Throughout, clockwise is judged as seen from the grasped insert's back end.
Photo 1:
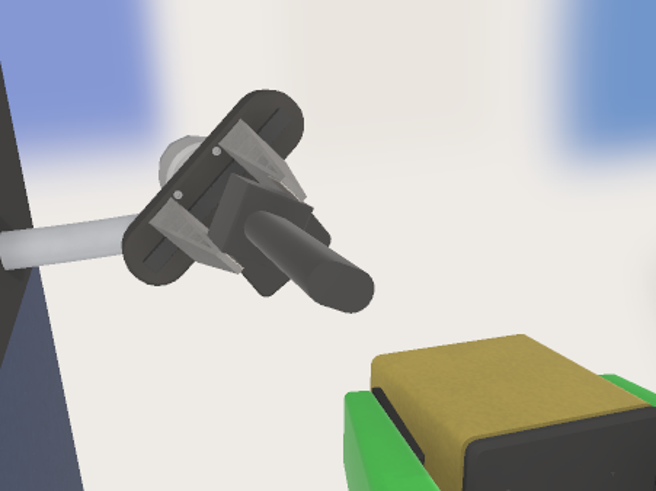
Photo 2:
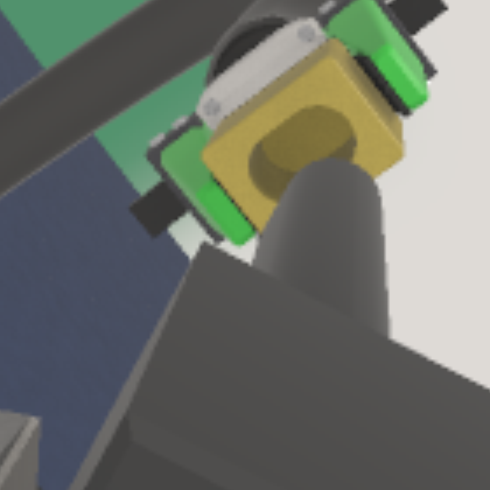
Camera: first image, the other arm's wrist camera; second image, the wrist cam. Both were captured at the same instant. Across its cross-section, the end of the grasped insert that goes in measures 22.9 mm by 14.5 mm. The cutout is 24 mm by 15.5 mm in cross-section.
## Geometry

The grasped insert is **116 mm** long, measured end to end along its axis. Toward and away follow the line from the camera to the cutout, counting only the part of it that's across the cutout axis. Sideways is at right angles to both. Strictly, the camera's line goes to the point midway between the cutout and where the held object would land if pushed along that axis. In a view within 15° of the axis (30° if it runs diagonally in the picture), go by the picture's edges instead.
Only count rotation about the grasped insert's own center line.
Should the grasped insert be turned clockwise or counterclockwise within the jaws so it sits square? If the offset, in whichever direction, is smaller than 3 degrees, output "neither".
counterclockwise
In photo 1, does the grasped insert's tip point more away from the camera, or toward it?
toward
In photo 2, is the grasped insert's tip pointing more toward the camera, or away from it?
away
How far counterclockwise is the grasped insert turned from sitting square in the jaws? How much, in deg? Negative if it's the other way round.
-21
